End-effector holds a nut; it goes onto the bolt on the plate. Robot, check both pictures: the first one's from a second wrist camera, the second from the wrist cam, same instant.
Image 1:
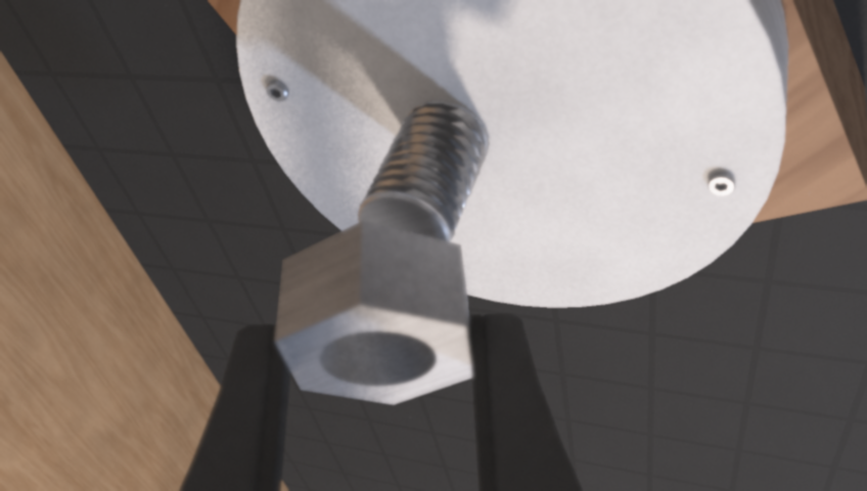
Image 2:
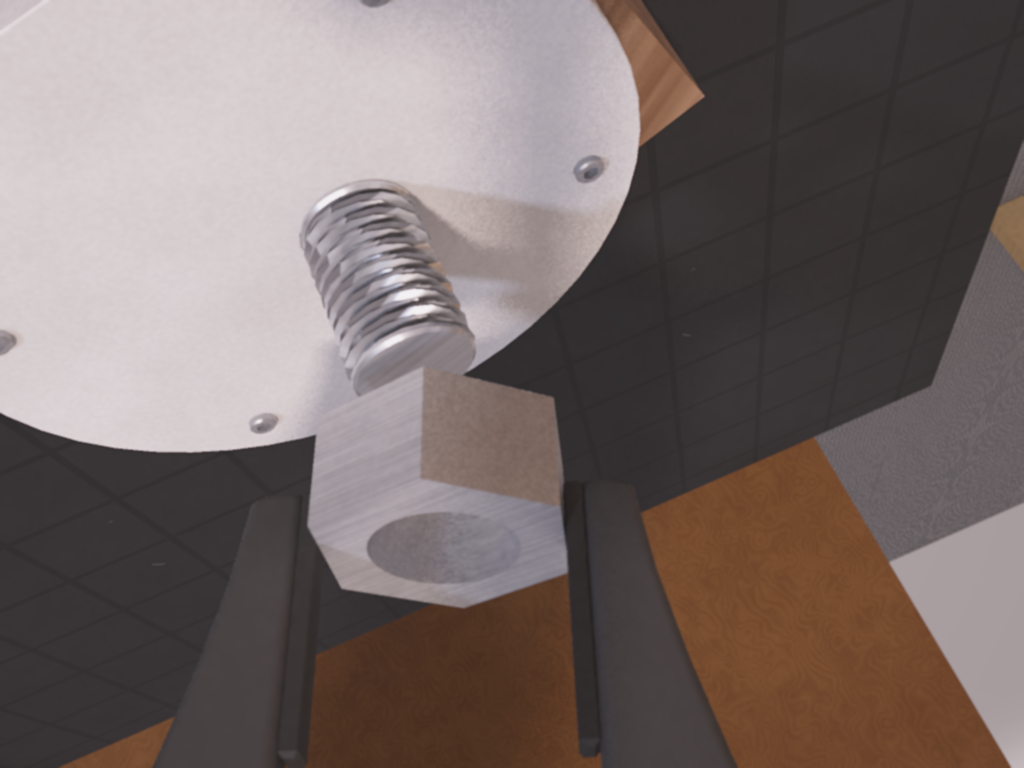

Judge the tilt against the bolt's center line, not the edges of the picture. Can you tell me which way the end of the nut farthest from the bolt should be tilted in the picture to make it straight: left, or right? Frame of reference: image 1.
Left
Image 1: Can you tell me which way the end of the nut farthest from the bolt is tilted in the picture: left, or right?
Right
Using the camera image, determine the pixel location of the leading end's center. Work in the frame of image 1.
(379, 279)
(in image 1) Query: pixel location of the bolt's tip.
(402, 230)
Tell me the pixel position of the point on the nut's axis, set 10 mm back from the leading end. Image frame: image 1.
(378, 337)
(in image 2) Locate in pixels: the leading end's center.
(445, 442)
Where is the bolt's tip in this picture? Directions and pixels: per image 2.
(416, 370)
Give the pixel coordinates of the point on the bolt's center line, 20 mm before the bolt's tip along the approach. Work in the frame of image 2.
(474, 515)
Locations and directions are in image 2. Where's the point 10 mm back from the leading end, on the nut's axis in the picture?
(444, 520)
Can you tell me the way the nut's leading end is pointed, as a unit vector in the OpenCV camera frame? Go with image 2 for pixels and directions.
[-0.03, -0.81, 0.59]
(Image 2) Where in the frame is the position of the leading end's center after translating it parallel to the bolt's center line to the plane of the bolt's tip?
(417, 370)
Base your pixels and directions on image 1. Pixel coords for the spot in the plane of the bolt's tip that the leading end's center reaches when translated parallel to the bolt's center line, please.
(401, 230)
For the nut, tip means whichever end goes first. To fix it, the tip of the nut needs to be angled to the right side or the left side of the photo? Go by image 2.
It needs to be angled to the left side.
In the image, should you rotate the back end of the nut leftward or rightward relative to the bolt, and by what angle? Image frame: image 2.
Rightward, 19°
